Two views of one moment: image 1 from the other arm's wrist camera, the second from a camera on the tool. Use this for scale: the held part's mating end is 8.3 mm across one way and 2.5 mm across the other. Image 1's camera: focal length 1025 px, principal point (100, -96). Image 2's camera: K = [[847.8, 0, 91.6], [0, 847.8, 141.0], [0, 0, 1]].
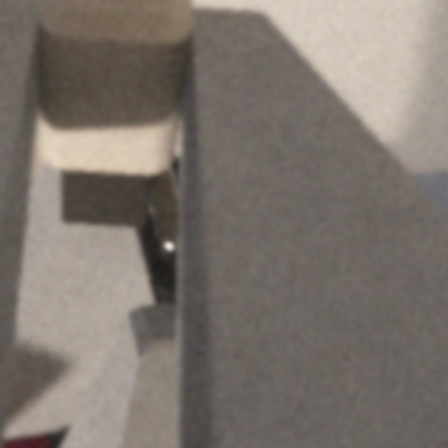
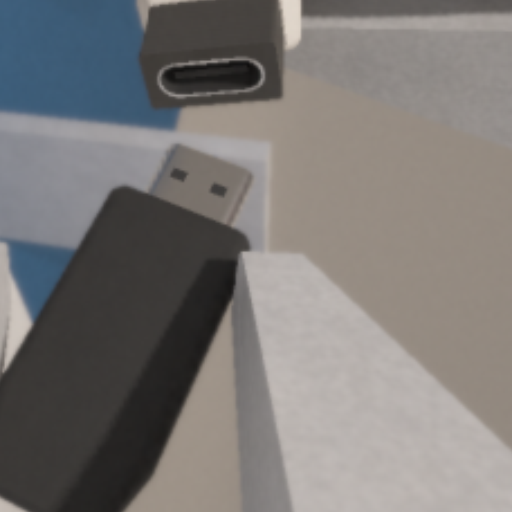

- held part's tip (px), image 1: (165, 199)
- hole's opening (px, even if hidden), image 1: (106, 156)
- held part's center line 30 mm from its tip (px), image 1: (170, 270)
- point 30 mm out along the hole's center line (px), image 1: (96, 334)
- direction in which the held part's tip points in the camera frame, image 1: [-0.07, -0.50, -0.86]
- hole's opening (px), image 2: (210, 77)
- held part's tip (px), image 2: (211, 162)
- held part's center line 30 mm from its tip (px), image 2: (51, 473)
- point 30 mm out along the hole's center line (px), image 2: (171, 362)
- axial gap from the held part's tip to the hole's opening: 6 mm
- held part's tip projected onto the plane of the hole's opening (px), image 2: (216, 120)
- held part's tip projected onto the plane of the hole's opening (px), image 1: (170, 158)
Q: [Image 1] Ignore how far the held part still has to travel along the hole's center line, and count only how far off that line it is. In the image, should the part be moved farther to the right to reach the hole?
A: No
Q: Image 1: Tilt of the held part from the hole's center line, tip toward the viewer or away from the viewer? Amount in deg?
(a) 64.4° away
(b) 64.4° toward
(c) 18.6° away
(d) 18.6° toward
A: d
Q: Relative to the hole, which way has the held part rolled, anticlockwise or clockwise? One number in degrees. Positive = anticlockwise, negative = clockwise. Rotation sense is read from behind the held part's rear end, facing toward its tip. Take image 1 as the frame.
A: -16.8
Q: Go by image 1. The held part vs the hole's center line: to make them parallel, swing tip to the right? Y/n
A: yes
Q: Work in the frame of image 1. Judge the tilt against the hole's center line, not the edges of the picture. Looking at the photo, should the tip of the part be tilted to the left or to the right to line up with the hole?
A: To the right.
